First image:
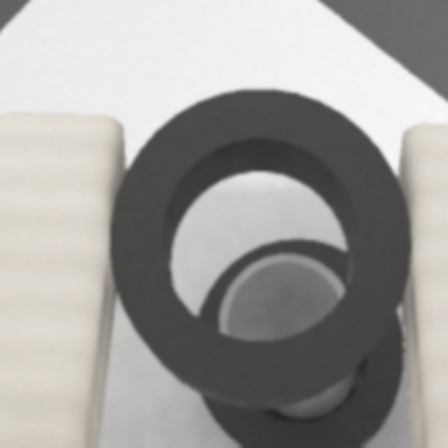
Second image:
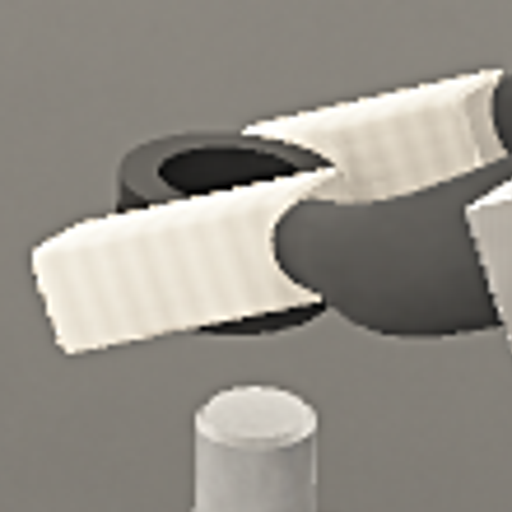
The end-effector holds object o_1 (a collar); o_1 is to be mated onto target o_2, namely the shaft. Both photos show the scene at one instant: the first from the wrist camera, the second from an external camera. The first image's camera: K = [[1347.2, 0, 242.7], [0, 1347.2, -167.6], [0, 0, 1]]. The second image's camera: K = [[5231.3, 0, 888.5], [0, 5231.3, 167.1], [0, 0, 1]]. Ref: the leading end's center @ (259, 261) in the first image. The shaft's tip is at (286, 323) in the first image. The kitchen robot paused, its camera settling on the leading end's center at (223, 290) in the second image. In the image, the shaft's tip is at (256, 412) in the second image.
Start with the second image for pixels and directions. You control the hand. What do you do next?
Swing the collar's rear end 3° to the left and 3° nearer to the camera, pivoting on its leading end. Move the collar 0.0028 m to the right. Then slide it straight on.
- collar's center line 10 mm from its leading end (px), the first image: (260, 236)
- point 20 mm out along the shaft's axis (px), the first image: (267, 283)
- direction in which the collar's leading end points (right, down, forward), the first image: [0.01, 0.43, 0.90]
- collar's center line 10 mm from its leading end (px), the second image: (230, 176)
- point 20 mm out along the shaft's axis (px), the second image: (260, 193)
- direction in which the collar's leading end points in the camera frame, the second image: [-0.11, 0.92, 0.38]
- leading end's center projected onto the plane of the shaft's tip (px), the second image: (221, 410)
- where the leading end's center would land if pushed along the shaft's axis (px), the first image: (270, 285)

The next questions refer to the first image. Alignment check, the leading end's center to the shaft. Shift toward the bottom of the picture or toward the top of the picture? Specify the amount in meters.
down, 0.0026 m

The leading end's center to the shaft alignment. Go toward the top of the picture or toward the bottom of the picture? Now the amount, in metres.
down, 0.0026 m
